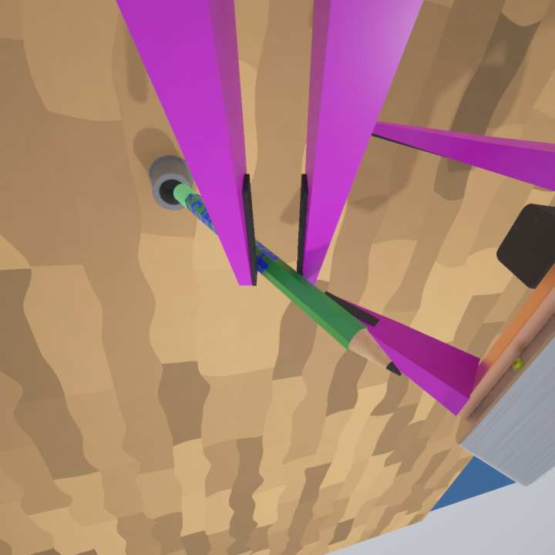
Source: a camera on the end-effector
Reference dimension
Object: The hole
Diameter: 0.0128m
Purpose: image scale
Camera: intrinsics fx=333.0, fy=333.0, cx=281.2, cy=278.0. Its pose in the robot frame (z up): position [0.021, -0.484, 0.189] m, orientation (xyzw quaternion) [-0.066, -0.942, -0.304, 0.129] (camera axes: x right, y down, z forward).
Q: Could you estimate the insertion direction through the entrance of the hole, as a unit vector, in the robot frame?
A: [0.00, 0.00, -1.00]

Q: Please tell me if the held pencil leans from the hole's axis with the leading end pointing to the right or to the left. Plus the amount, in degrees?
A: 21.7 degrees left

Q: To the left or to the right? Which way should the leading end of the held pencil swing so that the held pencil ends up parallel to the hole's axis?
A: Right

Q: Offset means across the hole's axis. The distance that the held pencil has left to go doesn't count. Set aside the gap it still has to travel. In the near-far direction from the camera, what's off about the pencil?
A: It's too near the camera.

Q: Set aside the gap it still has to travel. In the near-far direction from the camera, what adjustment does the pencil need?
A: Move it farther from the camera.

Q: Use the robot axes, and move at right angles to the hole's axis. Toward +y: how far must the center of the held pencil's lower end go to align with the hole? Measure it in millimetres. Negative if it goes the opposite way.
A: 7.9

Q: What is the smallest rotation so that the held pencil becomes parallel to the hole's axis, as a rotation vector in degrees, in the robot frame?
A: [5, 21, 0]

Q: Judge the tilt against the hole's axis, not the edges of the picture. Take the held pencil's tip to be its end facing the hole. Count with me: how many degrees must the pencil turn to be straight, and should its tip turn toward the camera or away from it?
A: 2.8 degrees, away from the camera.

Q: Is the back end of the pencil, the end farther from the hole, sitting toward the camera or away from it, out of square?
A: Away from it

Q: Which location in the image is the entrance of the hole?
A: [173, 192]

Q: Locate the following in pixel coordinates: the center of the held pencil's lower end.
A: [180, 191]

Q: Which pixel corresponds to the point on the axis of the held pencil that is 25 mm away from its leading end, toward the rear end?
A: [209, 215]

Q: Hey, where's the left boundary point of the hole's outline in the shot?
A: [159, 192]

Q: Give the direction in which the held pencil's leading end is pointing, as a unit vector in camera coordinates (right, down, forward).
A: [-0.61, -0.52, 0.60]

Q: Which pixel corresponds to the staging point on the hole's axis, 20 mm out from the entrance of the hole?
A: [174, 208]

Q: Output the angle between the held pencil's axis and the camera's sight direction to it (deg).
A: 31.5

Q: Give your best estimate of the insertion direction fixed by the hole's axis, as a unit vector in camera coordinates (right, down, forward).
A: [-0.28, -0.55, 0.78]

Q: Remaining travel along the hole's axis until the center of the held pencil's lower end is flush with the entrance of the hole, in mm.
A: 22.2 mm

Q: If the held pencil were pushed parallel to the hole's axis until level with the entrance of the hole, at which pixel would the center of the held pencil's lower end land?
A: [178, 175]
